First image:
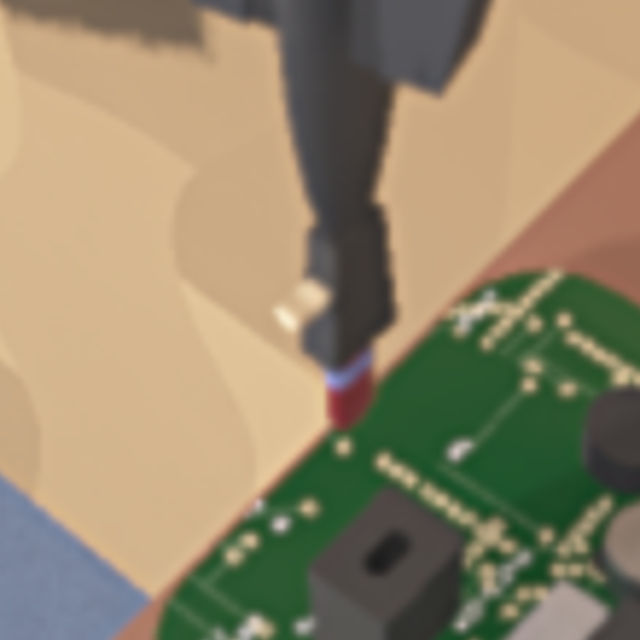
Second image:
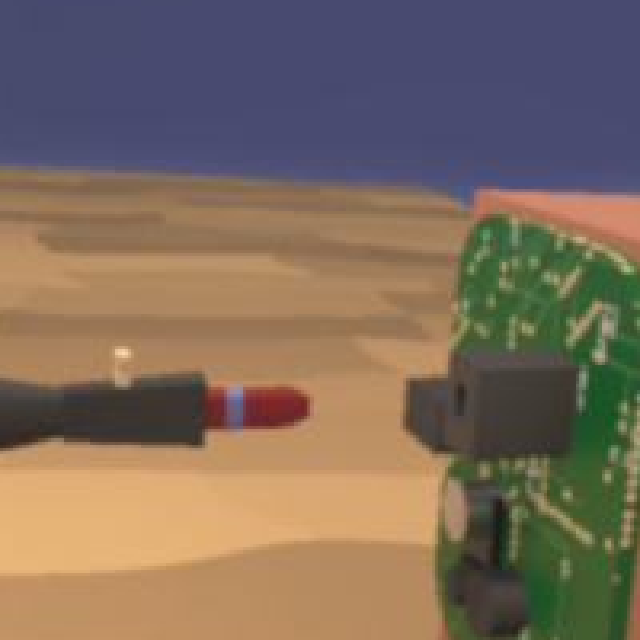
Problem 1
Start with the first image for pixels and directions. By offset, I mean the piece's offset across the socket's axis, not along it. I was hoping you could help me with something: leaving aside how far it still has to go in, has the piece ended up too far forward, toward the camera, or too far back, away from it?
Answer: back

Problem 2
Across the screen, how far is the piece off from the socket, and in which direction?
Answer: 3 mm to the left

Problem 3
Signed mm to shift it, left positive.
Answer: -3 mm
